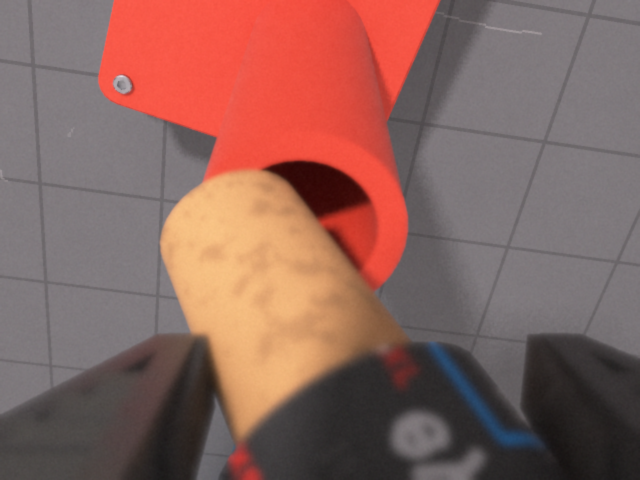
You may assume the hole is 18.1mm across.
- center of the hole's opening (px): [301, 230]
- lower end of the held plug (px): [232, 231]
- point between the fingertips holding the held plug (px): [368, 370]
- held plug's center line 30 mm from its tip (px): [361, 458]
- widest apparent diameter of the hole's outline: 155 px
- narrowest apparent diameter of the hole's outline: 133 px
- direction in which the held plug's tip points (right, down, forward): [-0.43, -0.63, 0.65]
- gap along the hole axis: 4.0 mm
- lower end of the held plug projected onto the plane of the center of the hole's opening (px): [236, 213]
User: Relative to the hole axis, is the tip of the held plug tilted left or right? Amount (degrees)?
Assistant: left, 27°
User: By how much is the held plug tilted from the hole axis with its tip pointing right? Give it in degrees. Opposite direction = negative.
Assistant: -27
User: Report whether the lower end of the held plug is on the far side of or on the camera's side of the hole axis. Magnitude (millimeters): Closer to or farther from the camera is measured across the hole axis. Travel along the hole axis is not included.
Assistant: camera's side, 1.2 mm
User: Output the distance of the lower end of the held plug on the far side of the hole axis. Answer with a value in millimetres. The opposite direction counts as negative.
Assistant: -1.2
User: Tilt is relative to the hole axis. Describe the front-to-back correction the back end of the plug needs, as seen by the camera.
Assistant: Leaning toward the camera
